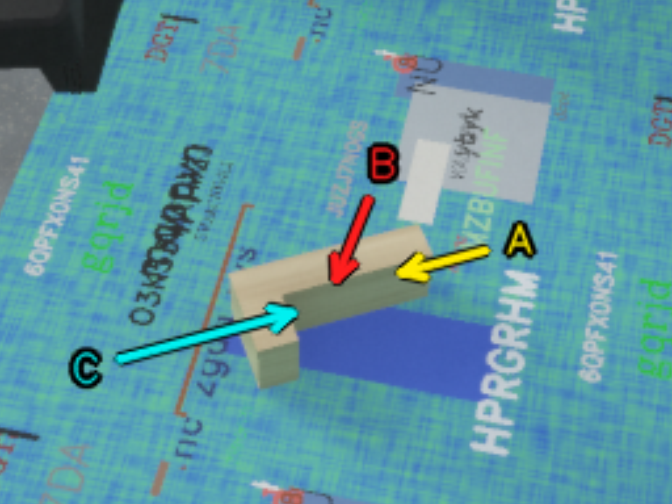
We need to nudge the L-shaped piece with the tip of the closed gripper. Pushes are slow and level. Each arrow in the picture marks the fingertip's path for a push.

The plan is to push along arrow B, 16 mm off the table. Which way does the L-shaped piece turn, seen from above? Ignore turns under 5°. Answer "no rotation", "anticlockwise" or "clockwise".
clockwise
